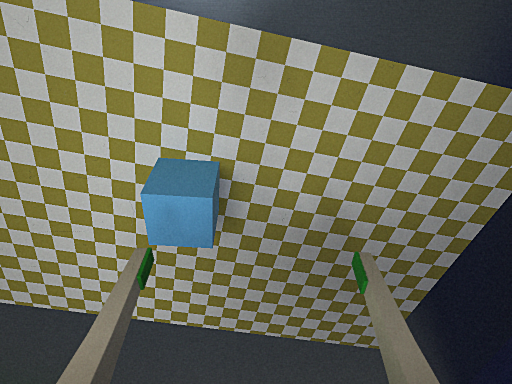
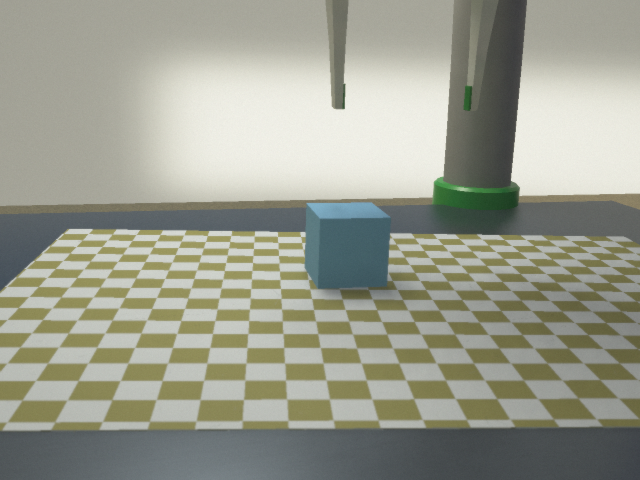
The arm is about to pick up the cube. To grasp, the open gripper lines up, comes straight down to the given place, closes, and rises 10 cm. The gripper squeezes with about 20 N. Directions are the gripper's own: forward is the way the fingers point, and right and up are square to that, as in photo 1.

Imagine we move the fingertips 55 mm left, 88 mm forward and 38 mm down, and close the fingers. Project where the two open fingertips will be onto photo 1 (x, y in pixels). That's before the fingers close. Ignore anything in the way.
(120, 200) and (243, 203)

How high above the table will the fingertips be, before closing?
23 mm

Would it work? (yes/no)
yes

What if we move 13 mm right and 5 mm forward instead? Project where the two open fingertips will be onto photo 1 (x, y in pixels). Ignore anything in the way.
(182, 246) and (377, 250)

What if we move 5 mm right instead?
(163, 253) and (362, 257)
